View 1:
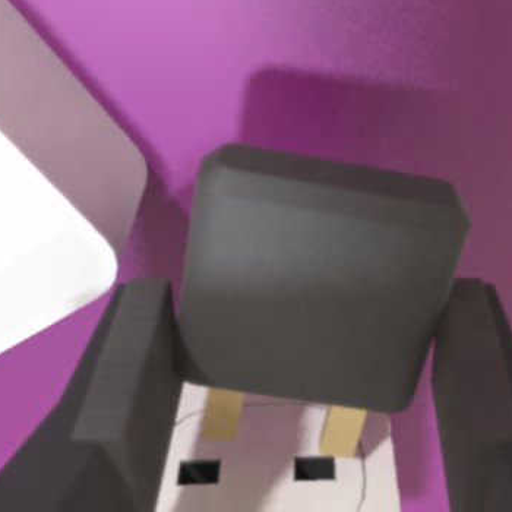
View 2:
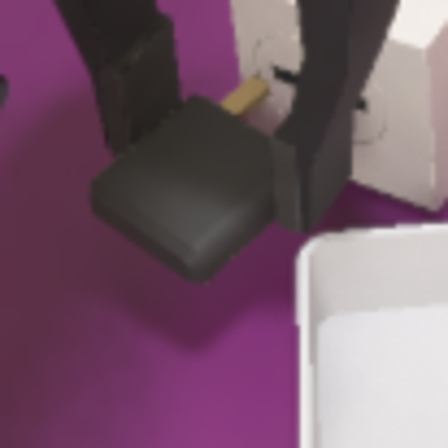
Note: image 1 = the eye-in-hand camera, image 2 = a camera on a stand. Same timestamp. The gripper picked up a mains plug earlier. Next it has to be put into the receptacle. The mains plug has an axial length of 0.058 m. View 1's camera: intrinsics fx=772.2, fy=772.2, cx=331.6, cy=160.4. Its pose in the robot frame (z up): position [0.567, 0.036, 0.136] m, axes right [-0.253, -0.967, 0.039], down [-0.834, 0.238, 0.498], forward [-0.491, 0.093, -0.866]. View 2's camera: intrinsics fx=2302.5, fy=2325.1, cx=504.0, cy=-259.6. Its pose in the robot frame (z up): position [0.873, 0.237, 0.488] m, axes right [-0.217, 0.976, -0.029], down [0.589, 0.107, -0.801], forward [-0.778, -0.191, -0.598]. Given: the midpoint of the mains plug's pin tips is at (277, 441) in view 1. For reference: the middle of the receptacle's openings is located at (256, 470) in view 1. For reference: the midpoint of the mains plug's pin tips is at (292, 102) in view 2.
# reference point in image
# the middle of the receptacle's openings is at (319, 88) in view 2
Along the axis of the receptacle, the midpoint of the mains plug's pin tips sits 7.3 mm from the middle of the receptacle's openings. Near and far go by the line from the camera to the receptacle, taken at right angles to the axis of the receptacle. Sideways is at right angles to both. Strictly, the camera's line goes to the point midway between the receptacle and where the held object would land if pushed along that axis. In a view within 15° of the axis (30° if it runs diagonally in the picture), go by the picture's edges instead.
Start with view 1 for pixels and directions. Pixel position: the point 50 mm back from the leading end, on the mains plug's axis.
(329, 218)
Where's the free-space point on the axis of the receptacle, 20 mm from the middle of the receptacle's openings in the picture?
(251, 395)
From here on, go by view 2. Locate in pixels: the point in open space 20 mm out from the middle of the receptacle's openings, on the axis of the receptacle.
(281, 137)
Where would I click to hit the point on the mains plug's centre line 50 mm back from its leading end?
(161, 218)
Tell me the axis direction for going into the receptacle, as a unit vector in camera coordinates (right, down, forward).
[0.46, -0.54, 0.70]
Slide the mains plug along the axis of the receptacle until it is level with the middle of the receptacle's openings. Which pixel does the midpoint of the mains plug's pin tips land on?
(306, 85)
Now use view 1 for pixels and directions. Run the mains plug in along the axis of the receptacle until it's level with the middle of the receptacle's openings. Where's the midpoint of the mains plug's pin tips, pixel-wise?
(278, 468)
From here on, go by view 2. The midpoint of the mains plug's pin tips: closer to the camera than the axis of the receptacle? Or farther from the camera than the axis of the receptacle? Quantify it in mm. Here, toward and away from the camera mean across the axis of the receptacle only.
farther, 2.3 mm
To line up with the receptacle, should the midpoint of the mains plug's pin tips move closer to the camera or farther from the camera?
closer
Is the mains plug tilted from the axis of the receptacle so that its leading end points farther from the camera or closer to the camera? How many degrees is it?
closer, 7°
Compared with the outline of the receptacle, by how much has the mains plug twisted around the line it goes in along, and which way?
Clockwise, 2°.
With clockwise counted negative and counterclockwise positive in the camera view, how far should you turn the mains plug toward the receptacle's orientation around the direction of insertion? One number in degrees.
+2°
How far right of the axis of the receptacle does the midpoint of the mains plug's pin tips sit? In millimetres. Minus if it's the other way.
-3.4
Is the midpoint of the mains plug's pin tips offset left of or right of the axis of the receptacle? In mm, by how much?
left, 3.4 mm
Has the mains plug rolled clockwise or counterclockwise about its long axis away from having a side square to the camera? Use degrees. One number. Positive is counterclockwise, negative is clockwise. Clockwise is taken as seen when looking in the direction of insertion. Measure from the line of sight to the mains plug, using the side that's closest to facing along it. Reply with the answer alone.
+33
